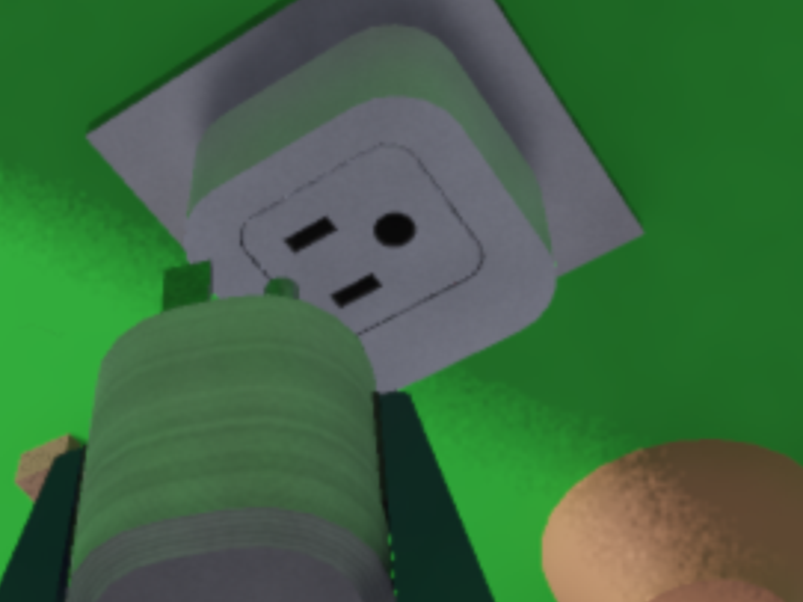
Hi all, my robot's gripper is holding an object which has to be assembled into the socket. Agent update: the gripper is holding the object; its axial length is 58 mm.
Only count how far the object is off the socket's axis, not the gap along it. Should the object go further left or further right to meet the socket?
right

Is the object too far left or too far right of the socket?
left

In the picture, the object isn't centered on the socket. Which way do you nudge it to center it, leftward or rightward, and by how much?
Rightward, 17 mm

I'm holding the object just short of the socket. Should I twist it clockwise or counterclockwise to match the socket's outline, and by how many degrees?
Counterclockwise, 22 degrees.

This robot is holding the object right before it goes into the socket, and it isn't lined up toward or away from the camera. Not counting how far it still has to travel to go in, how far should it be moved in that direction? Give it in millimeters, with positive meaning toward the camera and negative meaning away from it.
-11 mm

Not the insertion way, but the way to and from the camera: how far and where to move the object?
11 mm farther from the camera

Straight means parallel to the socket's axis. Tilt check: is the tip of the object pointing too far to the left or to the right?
left

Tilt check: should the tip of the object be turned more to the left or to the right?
right

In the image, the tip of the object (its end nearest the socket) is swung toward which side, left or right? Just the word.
left
